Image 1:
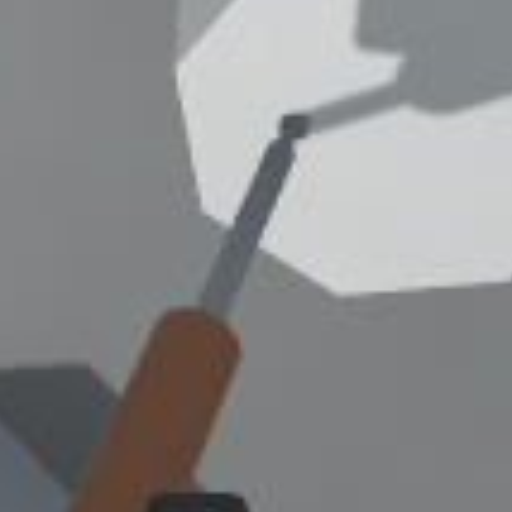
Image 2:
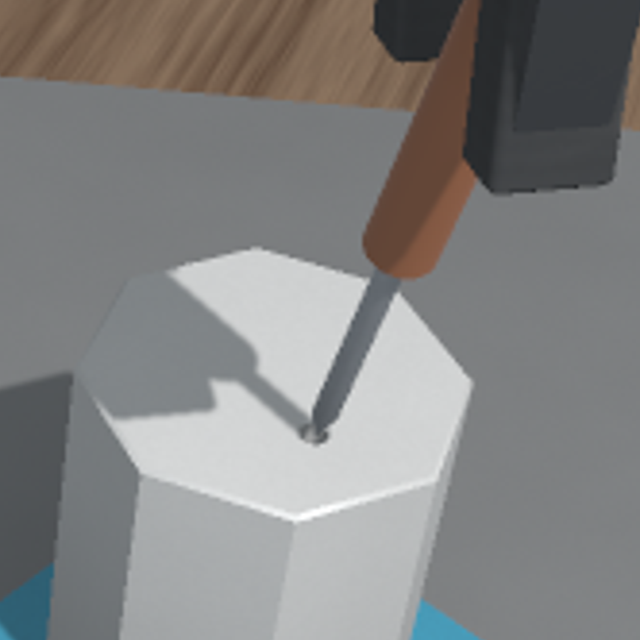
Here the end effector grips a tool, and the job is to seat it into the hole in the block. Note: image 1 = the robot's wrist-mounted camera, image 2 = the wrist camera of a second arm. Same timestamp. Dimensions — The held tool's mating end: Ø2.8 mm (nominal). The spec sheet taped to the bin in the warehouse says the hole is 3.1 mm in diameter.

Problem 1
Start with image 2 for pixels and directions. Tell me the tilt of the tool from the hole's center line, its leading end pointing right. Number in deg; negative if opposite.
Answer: -8
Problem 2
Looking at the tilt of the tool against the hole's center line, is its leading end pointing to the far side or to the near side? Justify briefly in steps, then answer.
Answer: If it were straight, the tool would be seen about 47° from end-on
It's seen about 35° from end-on
Its back end leans 47 - 35 = 12° to the near side, so its leading end points to the far side
Answer: Far side
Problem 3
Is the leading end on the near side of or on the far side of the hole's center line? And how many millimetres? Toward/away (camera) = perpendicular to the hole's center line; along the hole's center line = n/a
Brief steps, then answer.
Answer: Image 2: leading end at (315, 434), hole at (313, 432)
Image 1: leading end at (291, 129), hole at (297, 128)
Let g be the gap along the axis, d the offset away from image 2's camera, and s the offset to the right in image 2
s ≈ 0.3 mm
In image 2 it looks -0.2 mm out along the axis: 0.73 g + 0.68 d = -0.2
In image 1 it looks -0.6 mm across the axis (right is positive): 0.86 d - 0.51 s = -0.6
Solving: g = 0.2 mm, d = -0.5 mm
Answer: Near side, 0.5 mm
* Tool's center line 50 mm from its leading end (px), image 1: (135, 483)
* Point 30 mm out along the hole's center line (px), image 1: (307, 323)
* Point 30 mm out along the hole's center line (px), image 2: (355, 208)
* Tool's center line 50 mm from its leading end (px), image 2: (451, 134)
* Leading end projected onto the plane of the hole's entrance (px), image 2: (315, 435)
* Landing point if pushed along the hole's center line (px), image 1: (291, 128)
